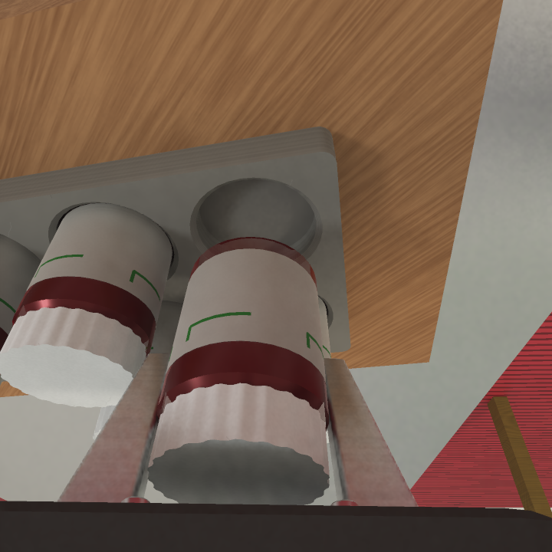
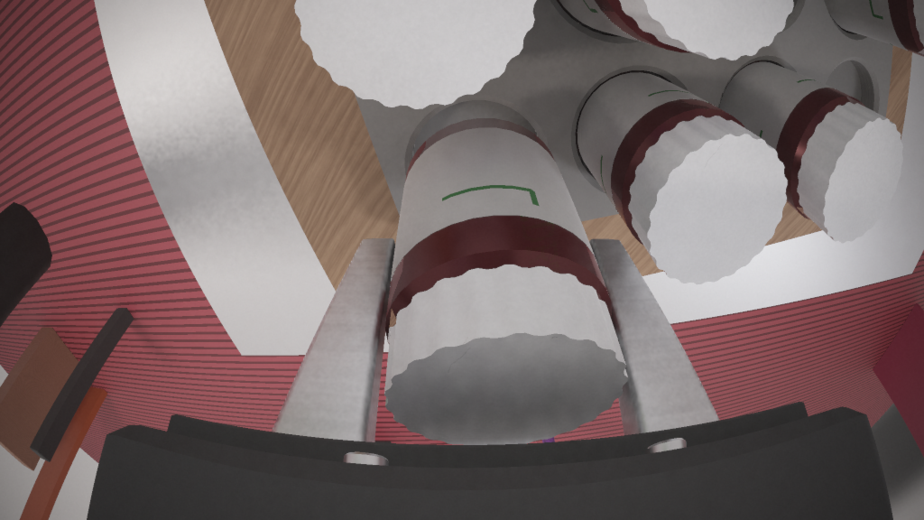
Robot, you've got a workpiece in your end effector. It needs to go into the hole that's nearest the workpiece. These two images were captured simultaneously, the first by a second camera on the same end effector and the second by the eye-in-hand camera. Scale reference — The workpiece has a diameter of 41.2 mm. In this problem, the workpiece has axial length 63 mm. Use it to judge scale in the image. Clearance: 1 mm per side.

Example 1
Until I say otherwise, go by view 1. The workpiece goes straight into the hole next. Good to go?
Not yet. Swing the workpiece's tail end 7° away from the camera, pivoting on its leading end. Move the workpiece 3 mm toward the camera. Then slide it straight in.
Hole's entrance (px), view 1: (256, 232)
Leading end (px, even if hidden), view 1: (253, 283)
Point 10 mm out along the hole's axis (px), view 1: (255, 252)
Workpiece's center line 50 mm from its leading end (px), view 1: (243, 425)
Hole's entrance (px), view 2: (478, 166)
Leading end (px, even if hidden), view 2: (482, 185)
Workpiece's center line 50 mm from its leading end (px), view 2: (500, 338)
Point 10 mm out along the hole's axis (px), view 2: (479, 179)
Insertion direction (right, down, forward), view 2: [-0.01, -0.59, 0.81]
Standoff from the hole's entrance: 21 mm
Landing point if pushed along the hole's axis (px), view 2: (478, 157)
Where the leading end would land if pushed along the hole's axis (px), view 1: (255, 239)
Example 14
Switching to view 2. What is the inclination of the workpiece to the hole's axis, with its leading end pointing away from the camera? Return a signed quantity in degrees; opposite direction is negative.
-7
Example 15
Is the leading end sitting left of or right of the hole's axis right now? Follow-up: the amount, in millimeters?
Right, 1 mm
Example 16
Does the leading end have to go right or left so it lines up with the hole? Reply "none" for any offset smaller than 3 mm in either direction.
none
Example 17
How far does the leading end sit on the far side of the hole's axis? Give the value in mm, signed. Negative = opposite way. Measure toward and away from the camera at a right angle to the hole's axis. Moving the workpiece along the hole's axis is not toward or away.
-3
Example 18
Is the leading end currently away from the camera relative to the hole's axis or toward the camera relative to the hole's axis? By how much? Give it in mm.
Toward, 3 mm
